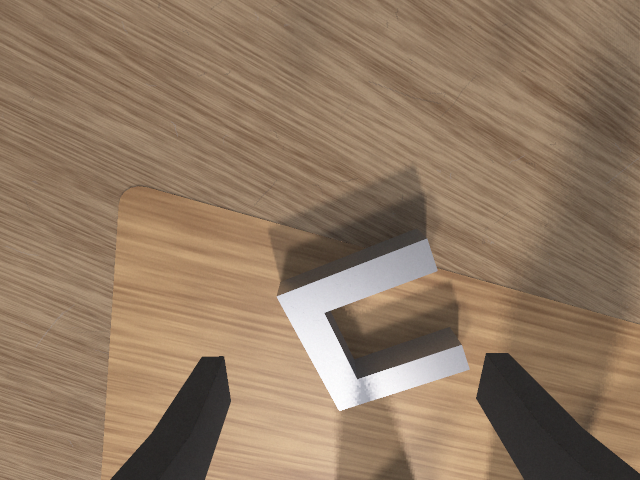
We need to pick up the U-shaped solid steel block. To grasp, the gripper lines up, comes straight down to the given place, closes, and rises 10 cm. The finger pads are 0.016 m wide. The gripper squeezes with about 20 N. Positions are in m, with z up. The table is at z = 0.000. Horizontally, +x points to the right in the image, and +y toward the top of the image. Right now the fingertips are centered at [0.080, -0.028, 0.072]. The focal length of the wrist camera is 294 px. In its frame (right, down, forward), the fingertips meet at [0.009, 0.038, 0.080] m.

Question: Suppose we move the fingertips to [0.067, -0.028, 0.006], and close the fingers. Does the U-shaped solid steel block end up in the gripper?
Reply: No

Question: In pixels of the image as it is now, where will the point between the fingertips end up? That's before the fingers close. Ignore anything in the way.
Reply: [312, 273]

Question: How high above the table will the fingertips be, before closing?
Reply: 0.006 m

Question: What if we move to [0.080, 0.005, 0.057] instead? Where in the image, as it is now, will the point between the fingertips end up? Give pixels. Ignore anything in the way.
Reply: [352, 248]

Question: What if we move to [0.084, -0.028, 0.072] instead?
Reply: [366, 379]

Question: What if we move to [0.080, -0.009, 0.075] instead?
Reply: [355, 327]

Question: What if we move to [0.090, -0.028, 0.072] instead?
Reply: [388, 378]
